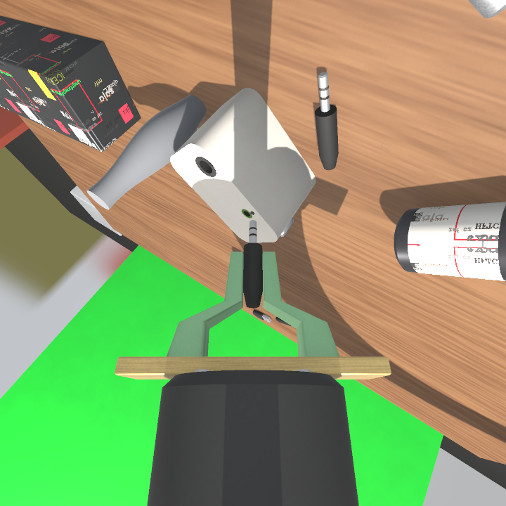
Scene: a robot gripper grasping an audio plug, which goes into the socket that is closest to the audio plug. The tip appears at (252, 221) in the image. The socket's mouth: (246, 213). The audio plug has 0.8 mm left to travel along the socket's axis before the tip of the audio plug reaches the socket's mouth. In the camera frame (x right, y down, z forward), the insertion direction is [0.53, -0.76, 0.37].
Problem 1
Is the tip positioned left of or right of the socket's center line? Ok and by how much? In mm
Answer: 5 mm right
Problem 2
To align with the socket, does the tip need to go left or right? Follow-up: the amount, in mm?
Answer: 5 mm left
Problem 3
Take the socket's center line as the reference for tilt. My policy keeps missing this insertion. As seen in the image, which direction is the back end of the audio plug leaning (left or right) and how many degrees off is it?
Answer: Right, 30 degrees
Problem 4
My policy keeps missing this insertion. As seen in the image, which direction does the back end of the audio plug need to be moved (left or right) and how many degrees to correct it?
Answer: Left, 30 degrees
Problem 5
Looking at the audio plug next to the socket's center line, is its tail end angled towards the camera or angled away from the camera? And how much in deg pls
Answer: 13 degrees towards
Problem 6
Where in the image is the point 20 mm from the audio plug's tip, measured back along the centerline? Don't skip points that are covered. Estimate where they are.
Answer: (252, 258)
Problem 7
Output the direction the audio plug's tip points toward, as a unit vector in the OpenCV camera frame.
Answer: [0.00, -0.89, 0.45]
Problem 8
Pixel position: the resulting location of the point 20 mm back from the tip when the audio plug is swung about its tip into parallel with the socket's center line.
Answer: (229, 253)
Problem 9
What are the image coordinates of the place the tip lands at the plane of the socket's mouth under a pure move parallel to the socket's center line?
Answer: (253, 220)
